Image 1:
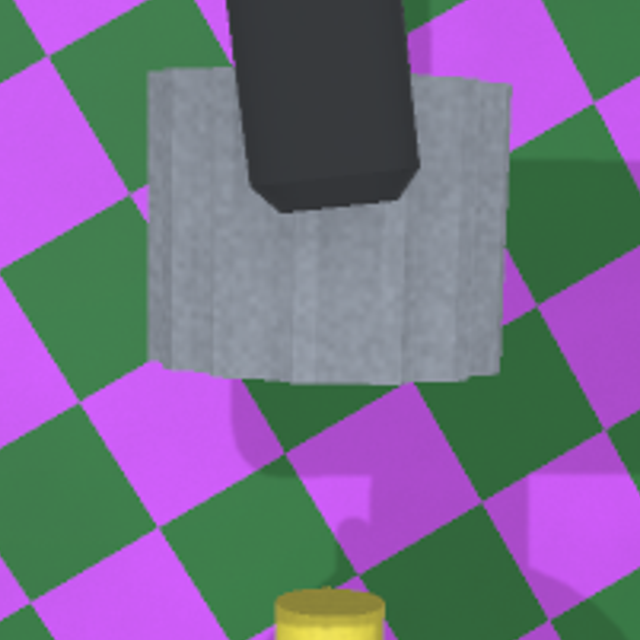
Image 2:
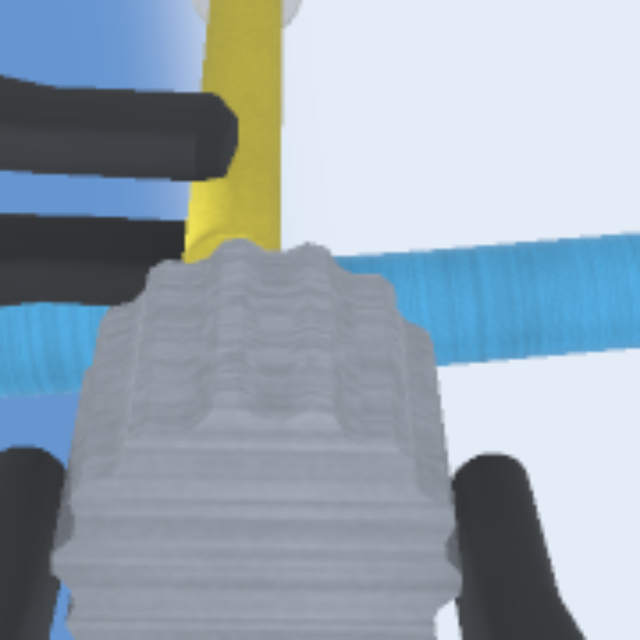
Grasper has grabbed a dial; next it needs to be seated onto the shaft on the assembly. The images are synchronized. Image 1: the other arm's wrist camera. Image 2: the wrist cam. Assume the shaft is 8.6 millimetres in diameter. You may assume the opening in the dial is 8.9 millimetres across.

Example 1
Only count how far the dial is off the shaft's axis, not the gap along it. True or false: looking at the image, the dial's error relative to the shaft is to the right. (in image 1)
False

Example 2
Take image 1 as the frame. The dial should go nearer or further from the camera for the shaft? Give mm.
Nearer, 3.0 mm.

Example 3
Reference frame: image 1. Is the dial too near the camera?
No

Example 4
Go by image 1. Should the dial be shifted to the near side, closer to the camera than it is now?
Yes
